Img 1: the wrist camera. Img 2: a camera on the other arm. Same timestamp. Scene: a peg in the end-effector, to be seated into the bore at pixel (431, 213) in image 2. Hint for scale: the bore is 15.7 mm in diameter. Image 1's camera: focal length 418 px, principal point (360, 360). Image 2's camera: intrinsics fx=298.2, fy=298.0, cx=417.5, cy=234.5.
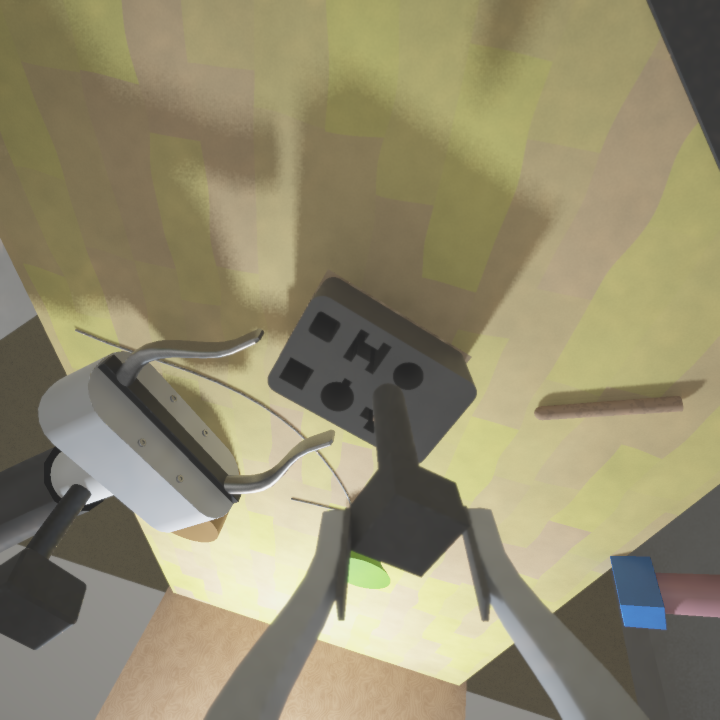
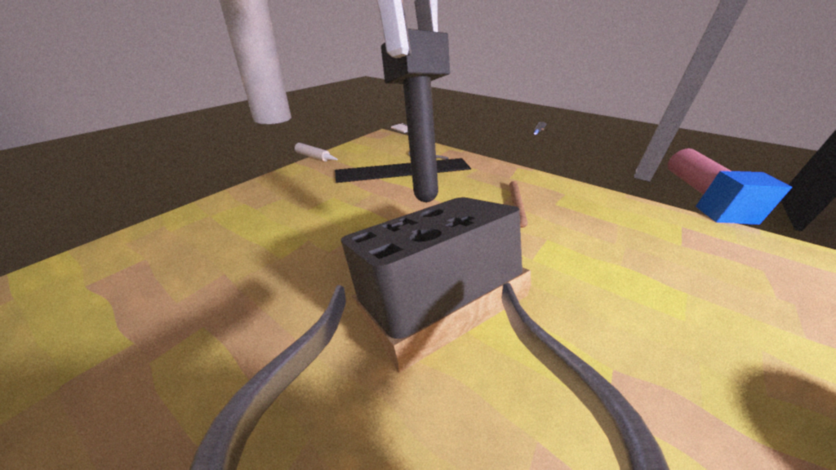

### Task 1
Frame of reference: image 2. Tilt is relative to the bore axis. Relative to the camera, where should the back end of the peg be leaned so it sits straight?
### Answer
Toward the camera

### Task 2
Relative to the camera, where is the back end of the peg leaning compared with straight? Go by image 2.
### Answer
Away from the camera

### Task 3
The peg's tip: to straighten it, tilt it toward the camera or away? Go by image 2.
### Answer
Away, by 3°.

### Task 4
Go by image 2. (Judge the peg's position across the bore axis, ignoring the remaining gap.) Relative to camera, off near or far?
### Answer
Near

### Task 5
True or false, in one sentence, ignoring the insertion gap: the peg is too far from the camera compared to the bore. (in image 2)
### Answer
False, it is not too far from the camera.

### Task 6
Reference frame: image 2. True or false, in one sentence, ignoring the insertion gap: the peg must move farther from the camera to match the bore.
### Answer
True, it must move farther from the camera.

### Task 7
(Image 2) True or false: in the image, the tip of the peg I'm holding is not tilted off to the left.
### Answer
False

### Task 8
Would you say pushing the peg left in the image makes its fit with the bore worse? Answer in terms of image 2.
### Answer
Yes

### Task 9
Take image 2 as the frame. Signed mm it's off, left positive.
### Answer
2 mm

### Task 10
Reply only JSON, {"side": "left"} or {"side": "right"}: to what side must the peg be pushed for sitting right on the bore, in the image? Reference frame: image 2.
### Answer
{"side": "right"}
